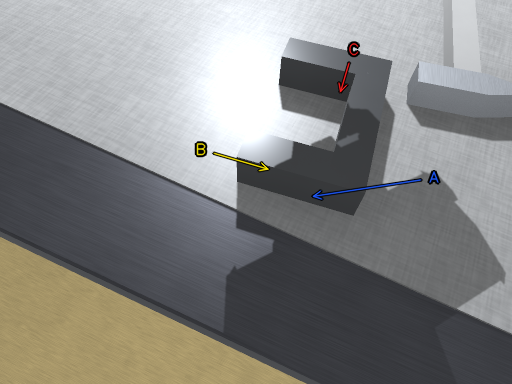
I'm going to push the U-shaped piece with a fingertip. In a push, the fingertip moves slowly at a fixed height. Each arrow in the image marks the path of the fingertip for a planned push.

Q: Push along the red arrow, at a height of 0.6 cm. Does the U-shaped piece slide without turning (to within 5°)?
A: Yes.
